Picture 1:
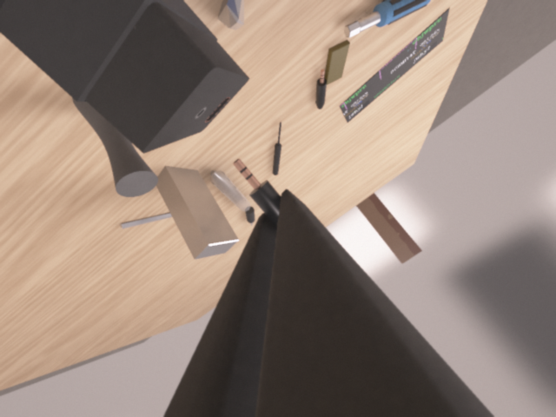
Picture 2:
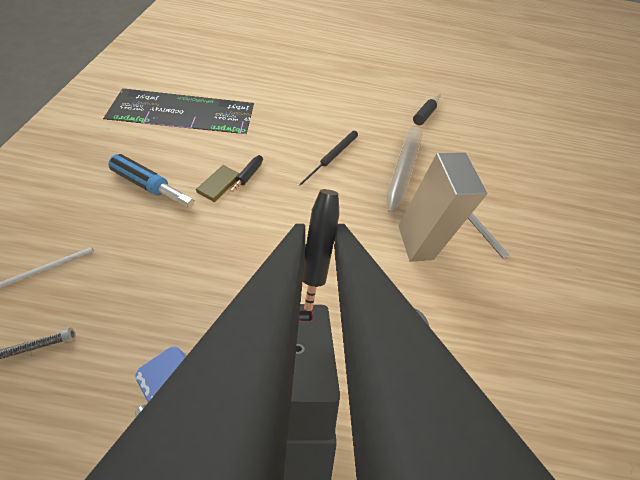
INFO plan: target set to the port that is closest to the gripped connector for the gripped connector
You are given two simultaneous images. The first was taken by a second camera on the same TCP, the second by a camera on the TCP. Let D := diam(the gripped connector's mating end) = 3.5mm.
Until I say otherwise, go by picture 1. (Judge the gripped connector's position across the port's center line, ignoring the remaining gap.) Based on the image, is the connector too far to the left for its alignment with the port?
Yes
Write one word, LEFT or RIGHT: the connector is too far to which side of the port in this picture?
LEFT
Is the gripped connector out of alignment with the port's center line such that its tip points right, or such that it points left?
Right
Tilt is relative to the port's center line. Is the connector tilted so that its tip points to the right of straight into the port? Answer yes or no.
yes
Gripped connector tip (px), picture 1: [235, 160]
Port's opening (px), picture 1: [200, 112]
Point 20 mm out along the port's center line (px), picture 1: [239, 152]
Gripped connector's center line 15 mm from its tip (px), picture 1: [259, 189]
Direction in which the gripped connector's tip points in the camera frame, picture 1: [-0.62, -0.74, -0.25]
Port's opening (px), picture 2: [297, 348]
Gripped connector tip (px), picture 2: [308, 309]
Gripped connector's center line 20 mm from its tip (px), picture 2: [315, 265]
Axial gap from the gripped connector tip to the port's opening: 21.3 mm
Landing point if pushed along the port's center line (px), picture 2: [304, 350]
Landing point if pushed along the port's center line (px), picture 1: [194, 119]
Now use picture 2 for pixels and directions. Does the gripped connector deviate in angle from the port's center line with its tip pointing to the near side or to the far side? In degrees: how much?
1° to the far side
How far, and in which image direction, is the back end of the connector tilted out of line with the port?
5° to the right
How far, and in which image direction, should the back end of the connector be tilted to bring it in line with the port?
5° to the left
